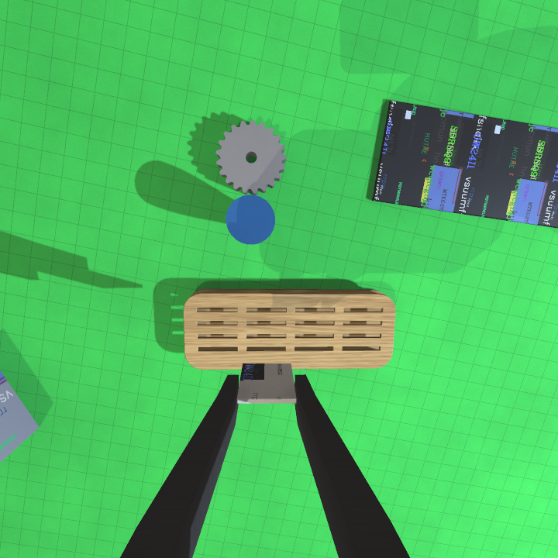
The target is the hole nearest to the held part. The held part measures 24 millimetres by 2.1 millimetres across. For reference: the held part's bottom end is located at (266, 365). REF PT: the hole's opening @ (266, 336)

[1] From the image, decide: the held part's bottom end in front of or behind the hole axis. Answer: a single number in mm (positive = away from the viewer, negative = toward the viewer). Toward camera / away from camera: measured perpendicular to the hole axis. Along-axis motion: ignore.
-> 0

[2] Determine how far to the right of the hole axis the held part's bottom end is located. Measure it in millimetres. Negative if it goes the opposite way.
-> 0

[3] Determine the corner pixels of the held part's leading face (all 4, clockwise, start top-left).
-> (242, 363), (291, 363), (291, 367), (242, 367)

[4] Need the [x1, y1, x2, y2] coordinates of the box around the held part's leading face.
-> [242, 363, 291, 367]

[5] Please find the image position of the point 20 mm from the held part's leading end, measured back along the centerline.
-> (266, 386)

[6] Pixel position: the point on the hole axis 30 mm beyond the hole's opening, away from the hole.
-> (266, 354)

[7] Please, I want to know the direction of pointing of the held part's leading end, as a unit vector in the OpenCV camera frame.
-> [-0.03, -0.20, 0.98]

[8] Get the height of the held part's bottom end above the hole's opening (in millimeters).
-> 45

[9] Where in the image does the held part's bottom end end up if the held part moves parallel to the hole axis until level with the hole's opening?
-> (266, 336)
